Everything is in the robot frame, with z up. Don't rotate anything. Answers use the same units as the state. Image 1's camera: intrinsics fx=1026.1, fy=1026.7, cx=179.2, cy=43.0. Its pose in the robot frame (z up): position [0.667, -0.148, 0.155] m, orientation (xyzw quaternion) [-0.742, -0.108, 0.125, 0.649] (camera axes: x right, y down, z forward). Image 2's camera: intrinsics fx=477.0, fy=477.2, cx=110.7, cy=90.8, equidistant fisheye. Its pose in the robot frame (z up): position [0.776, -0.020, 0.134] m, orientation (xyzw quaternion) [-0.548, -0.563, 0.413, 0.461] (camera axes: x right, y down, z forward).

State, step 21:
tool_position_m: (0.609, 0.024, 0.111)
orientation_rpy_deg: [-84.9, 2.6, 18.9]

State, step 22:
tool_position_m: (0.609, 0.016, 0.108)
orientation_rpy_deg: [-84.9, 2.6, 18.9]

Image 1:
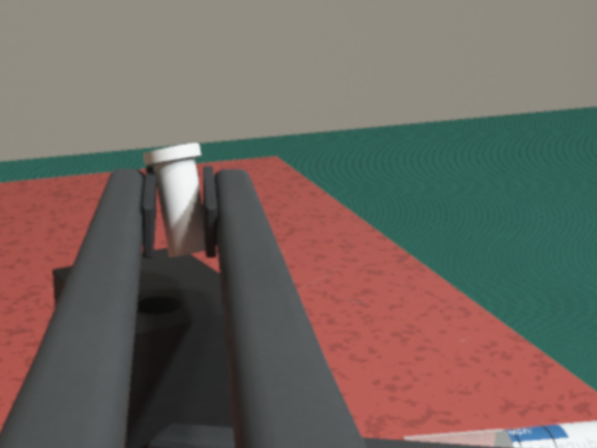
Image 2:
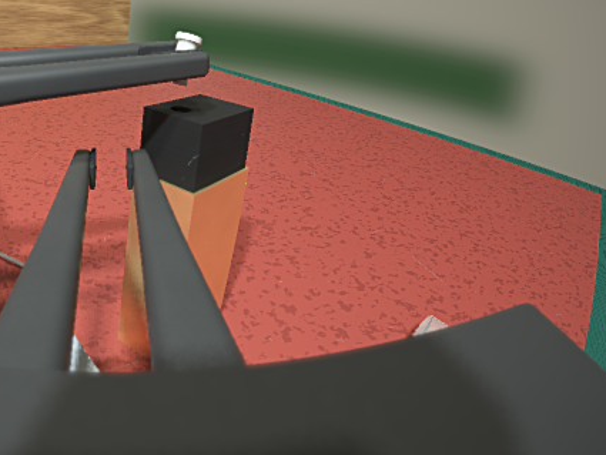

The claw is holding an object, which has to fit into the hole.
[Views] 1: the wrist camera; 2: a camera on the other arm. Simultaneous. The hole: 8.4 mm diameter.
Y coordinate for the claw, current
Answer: 0.016 m
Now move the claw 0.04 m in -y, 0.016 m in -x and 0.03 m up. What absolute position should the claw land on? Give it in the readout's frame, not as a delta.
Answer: (0.593, -0.024, 0.138)
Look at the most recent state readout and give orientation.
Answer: [-84.9, 2.6, 18.9]
